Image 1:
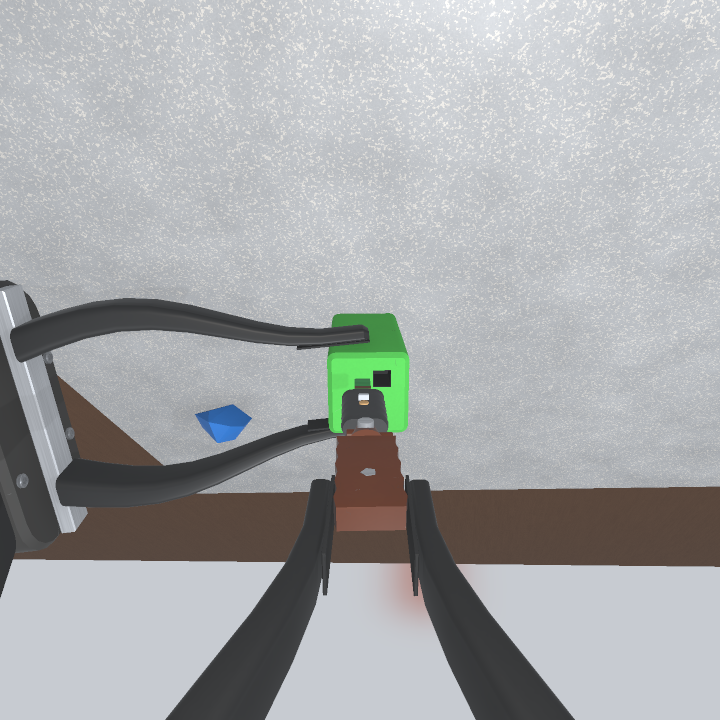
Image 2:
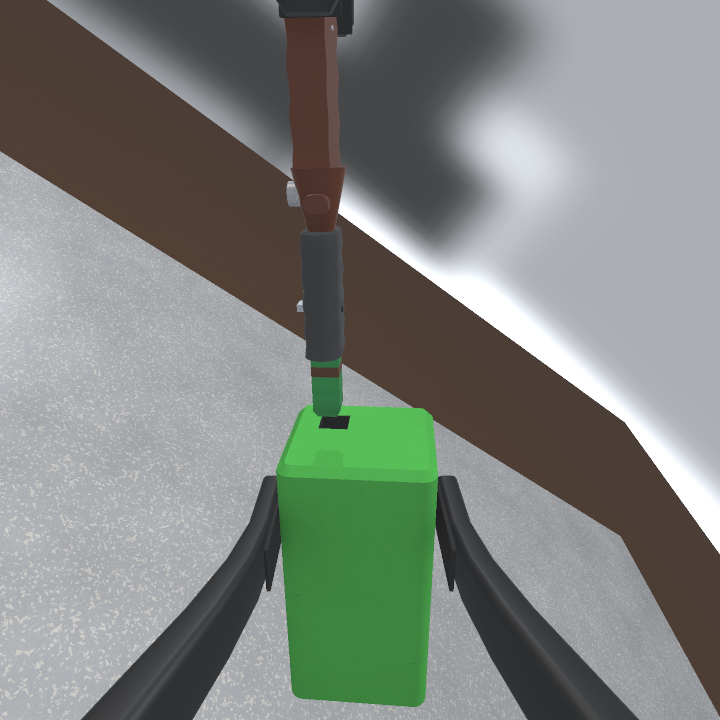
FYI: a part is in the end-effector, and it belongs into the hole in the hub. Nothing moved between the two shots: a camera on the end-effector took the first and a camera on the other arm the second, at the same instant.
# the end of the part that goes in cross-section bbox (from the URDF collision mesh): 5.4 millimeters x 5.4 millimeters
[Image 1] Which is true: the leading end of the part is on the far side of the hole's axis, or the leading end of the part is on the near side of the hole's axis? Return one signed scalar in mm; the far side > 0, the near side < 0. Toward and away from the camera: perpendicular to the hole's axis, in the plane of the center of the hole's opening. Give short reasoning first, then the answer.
Image 1: leading end at (362, 384), hole at (382, 378)
Image 2: leading end at (328, 412), hole at (334, 421)
Let g be the gap along the axis, d the offset away from image 1's camera, and s the offset to the right in image 1
s ≈ -7.3 mm
In image 1 it looks 0.9 mm out along the axis: 0.35 g + 0.94 d + 0.05 s = 0.9
In image 2 it looks 2.0 mm out along the axis: 0.88 g - 0.01 d + 0.47 s = 2.0
Solving: g = 6.2 mm, d = -0.9 mm
=> -0.9

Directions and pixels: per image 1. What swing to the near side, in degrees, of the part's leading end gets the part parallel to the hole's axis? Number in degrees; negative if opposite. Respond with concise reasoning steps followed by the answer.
If it were straight, the part would be seen about 21° from end-on
It's seen about 20° from end-on
Its tail end leans 21 - 20 = 1° to the near side, so its leading end points to the far side
=> 1

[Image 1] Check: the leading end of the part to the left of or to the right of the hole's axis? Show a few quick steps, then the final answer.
Leading end at (362, 384), hole at (382, 378)
Gap along the axis ≈ 6.1 mm
Pushed straight in, it lands at (361, 378)
Its miss has a component of 20.3 px left
Scale that way ≈ 2.79 px/mm
Offset = 20.3 / 2.79 = 7.3 mm
=> Left

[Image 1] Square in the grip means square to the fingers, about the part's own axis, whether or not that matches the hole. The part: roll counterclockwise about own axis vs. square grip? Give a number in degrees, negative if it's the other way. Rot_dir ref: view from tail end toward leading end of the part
0

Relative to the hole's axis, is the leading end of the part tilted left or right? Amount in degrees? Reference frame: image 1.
0 degrees

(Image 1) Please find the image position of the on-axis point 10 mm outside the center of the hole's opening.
(383, 388)

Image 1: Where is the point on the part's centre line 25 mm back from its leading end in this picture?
(363, 412)

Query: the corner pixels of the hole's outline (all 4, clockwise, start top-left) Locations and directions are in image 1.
(373, 370), (390, 370), (390, 386), (373, 386)

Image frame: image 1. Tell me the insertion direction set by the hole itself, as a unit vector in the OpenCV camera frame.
[-0.02, -0.31, 0.95]

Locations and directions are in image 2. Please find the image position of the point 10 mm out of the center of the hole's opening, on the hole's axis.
(333, 380)

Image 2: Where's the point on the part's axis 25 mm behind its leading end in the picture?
(323, 293)

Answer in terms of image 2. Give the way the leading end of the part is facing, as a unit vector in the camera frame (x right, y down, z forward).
[0.02, 0.93, 0.36]

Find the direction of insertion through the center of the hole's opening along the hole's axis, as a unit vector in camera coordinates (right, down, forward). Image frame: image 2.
[0.00, 0.93, 0.37]

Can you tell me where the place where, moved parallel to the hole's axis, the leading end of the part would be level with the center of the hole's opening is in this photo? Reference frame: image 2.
(329, 438)

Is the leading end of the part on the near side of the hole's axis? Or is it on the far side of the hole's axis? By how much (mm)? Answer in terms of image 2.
7.2 mm to the near side

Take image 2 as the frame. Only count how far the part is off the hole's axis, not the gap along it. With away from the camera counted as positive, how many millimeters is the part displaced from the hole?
-7.2 mm
